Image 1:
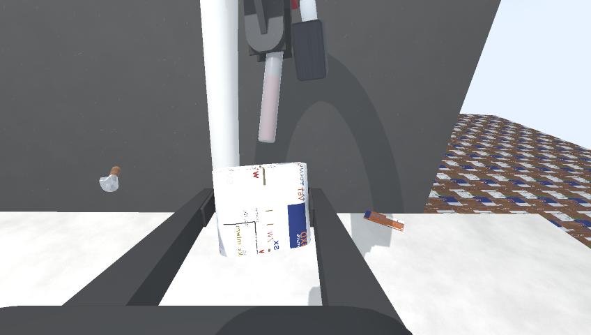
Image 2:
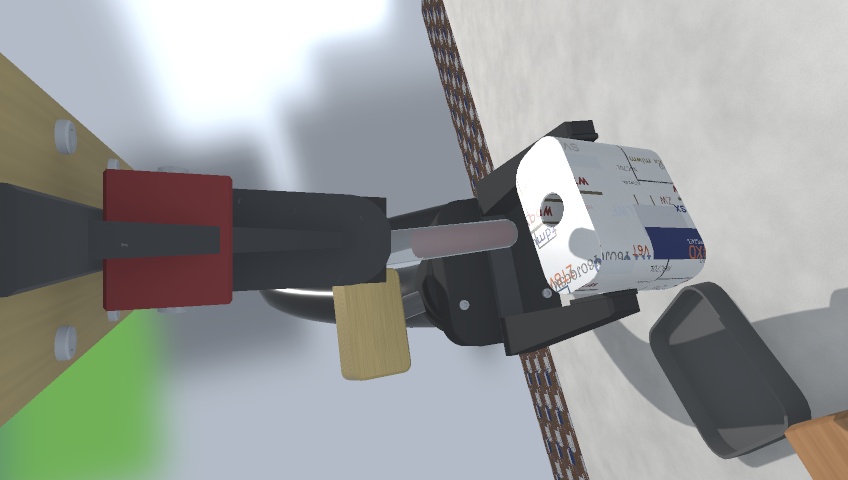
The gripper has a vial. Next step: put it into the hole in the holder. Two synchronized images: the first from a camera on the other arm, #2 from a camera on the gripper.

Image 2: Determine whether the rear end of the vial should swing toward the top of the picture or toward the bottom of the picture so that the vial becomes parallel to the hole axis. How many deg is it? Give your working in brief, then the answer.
Tip at (508, 232)
30 mm back along its center line: (424, 243)
If it were straight, that would be at (414, 231)
The difference has a component of 11.2 px toward the bottom of the picture
At about 3.82 px/mm, that's 11.2 / 3.82 = 2.9 mm
Its rear end leans asin(2.9 / 30) = 6° that way, so its tip points toward the top of the picture
Final answer: 6° up
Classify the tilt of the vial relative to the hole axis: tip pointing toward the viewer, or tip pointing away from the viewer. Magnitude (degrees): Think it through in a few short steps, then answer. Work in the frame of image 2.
If it were straight, the vial would be seen about 55° from end-on
It's seen about 45° from end-on
Its rear end leans 55 - 45 = 10° toward the viewer, so its tip points away from the viewer
Final answer: 10° away
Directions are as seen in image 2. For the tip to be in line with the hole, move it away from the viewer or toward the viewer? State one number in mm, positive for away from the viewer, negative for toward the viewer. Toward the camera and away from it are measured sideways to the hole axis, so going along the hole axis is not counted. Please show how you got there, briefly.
Image 2: tip at (508, 232), hole at (551, 209)
Image 1: tip at (266, 141), hole at (258, 166)
Let g be the gap along the axis, d the offset away from image 2's camera, and s the offset downward in image 2
s ≈ 7.2 mm
In image 2 it looks 11.6 mm out along the axis: 0.76 g + 0.64 d - 0.02 s = 11.6
In image 1 it looks 12.2 mm out along the axis: 1.0 g - 0.08 d - 0.04 s = 12.2
Solving: g = 12.7 mm, d = 3.2 mm
Final answer: -3.2
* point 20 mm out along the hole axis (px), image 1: (255, 128)
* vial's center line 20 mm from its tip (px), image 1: (270, 101)
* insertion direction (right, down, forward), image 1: [0.06, 0.99, 0.10]
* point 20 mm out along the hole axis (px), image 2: (494, 207)
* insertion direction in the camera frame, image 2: [0.91, 0.01, 0.41]
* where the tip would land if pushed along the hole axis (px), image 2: (543, 233)
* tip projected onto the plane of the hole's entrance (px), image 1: (268, 167)
